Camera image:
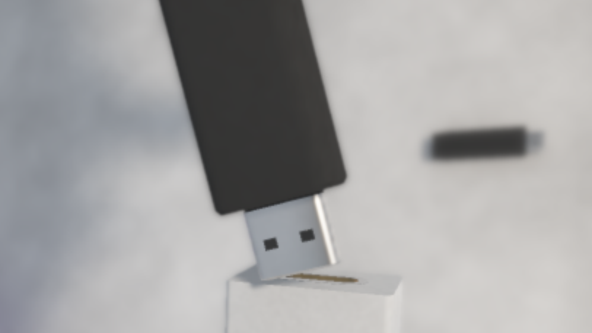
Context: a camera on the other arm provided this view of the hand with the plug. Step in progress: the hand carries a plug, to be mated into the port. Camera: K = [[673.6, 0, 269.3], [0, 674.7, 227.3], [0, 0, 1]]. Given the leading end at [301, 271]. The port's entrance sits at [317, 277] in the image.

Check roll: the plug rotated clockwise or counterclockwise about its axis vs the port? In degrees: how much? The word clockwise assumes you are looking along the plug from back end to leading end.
2° clockwise
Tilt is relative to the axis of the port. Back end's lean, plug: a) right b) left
b
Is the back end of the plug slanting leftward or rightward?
It slants leftward.
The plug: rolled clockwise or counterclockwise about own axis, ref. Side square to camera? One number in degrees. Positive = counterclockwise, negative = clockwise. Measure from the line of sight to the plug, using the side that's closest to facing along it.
-18
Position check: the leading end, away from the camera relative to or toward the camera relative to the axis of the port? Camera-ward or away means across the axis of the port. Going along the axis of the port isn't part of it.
Toward
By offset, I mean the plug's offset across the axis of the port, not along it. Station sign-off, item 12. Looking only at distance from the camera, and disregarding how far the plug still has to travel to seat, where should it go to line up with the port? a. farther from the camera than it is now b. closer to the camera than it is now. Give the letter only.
a
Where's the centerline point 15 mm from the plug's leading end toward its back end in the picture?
[261, 117]
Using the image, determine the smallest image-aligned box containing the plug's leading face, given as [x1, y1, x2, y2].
[260, 261, 343, 281]
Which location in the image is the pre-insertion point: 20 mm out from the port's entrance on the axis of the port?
[325, 83]
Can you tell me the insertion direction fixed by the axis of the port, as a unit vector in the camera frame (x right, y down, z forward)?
[-0.03, 0.99, 0.12]
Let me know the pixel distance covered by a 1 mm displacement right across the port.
9.6
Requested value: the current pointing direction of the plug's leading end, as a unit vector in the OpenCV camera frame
[0.25, 0.97, 0.05]
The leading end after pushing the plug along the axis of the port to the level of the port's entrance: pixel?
[300, 290]
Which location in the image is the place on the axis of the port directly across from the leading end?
[318, 260]
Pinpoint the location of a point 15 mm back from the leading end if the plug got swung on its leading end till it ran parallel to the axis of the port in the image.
[307, 111]
